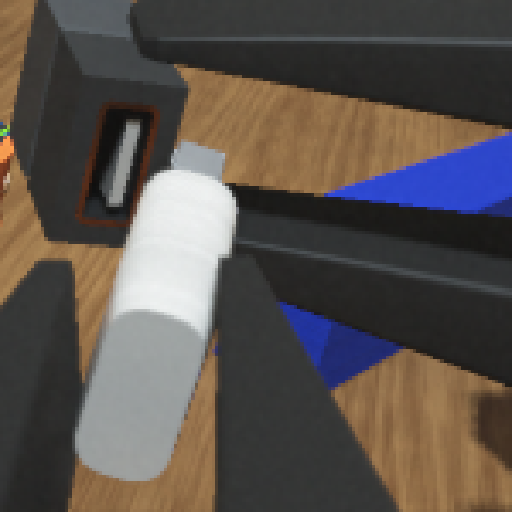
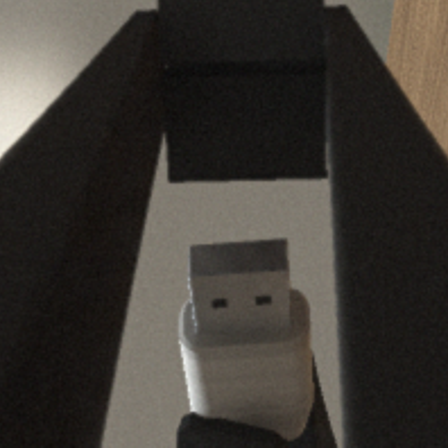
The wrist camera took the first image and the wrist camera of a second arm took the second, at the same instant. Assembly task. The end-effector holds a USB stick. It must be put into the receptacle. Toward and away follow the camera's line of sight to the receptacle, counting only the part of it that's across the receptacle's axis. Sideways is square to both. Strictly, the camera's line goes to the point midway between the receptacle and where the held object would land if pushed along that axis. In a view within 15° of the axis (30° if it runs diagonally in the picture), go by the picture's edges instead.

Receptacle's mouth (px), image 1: (117, 165)
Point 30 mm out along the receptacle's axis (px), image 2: (258, 372)

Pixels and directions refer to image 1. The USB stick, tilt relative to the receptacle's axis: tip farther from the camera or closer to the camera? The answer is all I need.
Farther
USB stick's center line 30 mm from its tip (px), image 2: (252, 395)
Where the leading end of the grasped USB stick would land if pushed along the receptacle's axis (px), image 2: (234, 175)
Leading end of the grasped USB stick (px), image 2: (238, 256)
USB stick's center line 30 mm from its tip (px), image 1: (148, 357)

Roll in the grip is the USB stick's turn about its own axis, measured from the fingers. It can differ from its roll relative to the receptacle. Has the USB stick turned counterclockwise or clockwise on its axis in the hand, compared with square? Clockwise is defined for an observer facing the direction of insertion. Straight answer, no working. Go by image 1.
Clockwise
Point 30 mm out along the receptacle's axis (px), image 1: (193, 319)
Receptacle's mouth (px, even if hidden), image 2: (250, 158)

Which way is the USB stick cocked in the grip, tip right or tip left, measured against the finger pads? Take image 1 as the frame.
Right
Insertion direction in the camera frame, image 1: [-0.27, -0.39, 0.88]

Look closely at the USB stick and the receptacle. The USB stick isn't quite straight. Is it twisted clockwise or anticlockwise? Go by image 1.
clockwise

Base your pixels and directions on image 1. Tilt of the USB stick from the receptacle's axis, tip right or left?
Right

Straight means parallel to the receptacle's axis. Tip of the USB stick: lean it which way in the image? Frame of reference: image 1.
Left
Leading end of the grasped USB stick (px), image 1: (186, 201)
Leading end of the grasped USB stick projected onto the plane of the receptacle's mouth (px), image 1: (160, 155)

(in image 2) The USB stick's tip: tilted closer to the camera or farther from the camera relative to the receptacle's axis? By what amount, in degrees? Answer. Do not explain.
Closer, 20 degrees

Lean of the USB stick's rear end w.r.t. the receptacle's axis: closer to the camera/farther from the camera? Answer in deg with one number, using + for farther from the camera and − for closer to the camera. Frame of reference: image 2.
20
